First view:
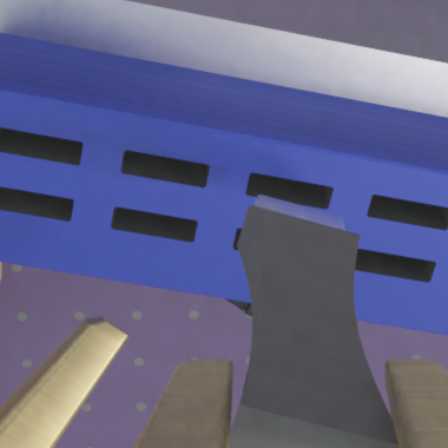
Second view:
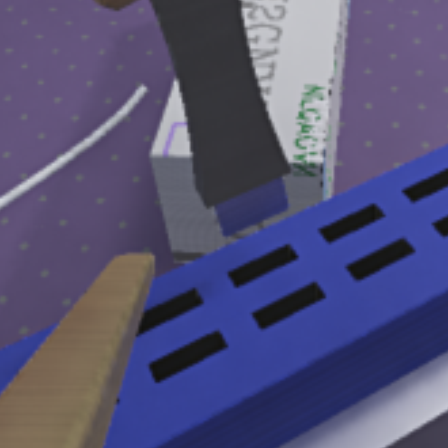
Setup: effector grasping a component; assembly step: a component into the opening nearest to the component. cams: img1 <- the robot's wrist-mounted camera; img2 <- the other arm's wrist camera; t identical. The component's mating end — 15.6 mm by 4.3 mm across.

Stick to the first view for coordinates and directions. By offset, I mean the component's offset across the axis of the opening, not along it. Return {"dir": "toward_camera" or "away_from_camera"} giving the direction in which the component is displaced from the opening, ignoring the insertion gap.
{"dir": "toward_camera"}
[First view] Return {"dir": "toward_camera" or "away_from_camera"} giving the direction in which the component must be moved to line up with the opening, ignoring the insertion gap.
{"dir": "away_from_camera"}
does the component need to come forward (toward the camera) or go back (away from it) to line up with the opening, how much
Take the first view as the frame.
back, 2 mm
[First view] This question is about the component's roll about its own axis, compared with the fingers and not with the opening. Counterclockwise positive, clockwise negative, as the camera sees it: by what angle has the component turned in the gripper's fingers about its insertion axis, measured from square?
-16.0°
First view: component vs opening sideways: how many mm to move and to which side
1 mm, left
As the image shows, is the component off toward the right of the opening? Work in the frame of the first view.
Yes
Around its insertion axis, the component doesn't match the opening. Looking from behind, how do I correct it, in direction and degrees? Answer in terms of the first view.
Counter-clockwise by 3.9°
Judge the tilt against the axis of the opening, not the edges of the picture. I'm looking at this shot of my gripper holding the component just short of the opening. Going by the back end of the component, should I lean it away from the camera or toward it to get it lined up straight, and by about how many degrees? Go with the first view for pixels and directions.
Away from the camera, 8.1°
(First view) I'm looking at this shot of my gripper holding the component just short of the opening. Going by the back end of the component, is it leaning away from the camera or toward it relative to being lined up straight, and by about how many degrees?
Toward the camera, 8.1°
